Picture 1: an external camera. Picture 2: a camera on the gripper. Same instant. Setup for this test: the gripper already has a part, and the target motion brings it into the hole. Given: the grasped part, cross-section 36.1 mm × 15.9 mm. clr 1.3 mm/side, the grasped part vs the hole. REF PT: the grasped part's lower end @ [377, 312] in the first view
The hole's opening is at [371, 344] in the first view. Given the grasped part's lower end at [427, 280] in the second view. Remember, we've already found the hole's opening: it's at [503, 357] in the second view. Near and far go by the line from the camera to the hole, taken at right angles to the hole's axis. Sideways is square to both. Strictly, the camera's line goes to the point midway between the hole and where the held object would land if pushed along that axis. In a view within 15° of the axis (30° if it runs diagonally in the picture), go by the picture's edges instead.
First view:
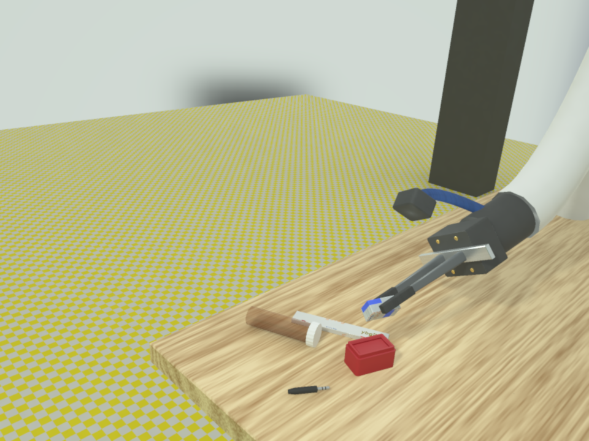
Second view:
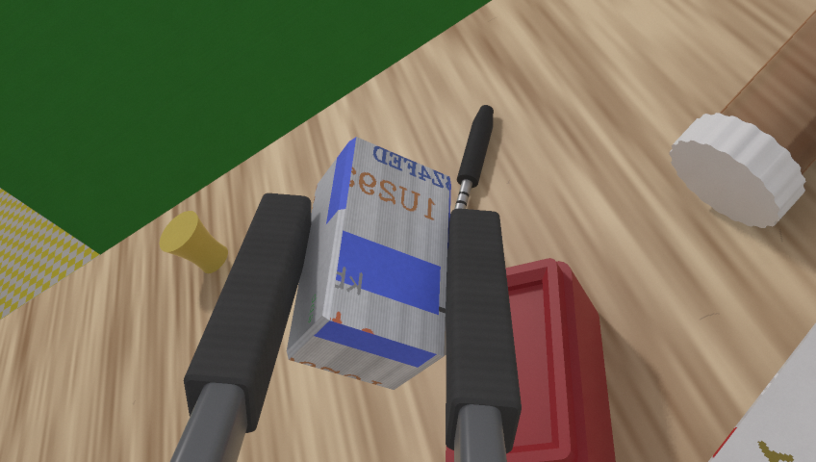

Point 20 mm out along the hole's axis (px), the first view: [373, 329]
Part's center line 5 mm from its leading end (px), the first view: [378, 310]
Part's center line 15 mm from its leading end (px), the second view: [351, 253]
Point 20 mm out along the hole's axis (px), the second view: [465, 316]
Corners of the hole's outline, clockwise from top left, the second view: [466, 291], [539, 275], [548, 439], [464, 448]
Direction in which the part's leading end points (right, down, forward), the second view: [0.87, 0.34, 0.36]
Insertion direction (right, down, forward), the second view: [0.48, 0.55, 0.68]
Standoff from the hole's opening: 40 mm
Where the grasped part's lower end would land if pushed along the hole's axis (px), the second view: [512, 373]
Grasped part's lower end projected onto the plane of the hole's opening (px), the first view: [373, 342]
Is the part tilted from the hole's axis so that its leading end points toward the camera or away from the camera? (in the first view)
Away
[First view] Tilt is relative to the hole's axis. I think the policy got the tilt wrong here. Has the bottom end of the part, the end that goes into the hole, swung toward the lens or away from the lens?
away
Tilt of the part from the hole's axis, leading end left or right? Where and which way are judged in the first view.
Left
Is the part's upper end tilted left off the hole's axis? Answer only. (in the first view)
No
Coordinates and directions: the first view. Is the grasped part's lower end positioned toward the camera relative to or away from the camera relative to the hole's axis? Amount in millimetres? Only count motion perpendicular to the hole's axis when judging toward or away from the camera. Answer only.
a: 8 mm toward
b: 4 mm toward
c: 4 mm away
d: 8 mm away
c
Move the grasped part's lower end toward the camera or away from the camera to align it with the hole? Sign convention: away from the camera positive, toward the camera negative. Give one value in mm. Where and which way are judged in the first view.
-4
